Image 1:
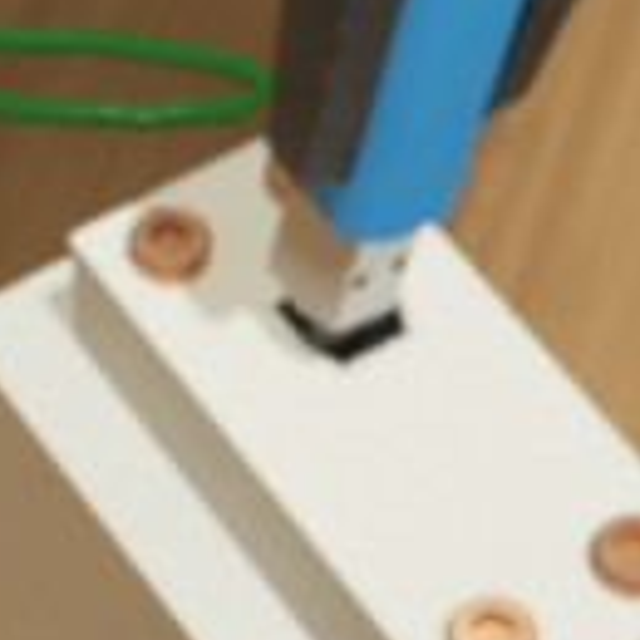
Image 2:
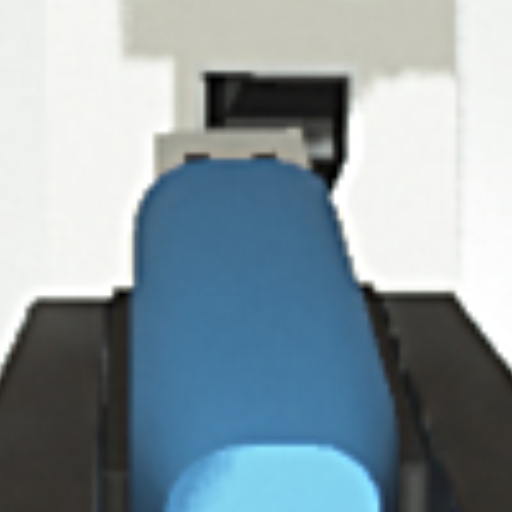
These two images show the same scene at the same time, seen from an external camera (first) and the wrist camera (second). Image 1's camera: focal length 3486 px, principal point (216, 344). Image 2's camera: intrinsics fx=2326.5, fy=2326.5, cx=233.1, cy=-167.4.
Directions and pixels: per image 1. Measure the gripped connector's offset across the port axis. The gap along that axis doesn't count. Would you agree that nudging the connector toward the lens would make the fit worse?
Yes

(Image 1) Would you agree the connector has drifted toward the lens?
Yes

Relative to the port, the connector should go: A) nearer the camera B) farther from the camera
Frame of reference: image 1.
B

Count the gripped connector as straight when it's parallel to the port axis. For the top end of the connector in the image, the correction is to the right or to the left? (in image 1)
left

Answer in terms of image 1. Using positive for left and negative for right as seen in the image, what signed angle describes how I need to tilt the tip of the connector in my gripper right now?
-8°

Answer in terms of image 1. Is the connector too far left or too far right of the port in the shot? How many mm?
Left, 1 mm

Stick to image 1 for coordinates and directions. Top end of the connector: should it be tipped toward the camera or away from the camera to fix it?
toward

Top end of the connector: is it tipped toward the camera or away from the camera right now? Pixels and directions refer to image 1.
away

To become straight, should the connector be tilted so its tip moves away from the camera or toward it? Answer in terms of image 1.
It should be tilted so its tip moves away from the camera.
